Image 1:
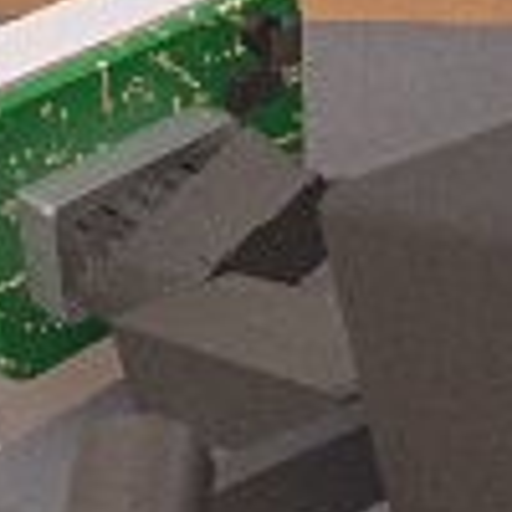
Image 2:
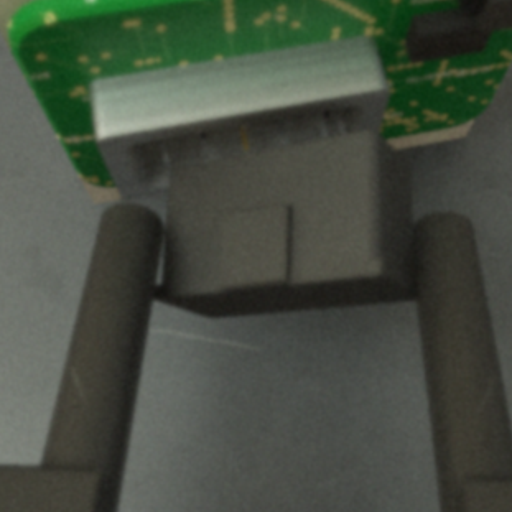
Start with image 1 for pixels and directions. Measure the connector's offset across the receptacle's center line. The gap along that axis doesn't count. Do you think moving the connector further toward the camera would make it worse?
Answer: No
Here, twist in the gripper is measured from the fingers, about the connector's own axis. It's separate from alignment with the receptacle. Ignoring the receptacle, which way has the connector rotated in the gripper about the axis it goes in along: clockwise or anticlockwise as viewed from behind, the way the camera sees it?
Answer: anticlockwise
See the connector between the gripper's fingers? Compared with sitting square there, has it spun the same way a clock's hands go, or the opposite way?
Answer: It has spun the opposite way to a clock's hands, by 29°.
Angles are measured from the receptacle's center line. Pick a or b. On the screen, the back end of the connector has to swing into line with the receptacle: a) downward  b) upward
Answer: b
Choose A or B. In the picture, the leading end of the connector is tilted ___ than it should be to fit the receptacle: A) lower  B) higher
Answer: B
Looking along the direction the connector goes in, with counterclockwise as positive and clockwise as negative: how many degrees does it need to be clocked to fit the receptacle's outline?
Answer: -30°
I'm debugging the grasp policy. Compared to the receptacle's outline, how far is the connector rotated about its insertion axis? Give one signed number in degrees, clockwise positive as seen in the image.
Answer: -30°
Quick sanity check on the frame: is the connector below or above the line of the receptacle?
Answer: Above
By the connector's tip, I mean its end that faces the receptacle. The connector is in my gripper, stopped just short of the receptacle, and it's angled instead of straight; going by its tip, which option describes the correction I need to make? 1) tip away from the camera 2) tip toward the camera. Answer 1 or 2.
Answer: 2
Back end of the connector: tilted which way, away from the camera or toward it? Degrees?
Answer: Toward the camera, 8°
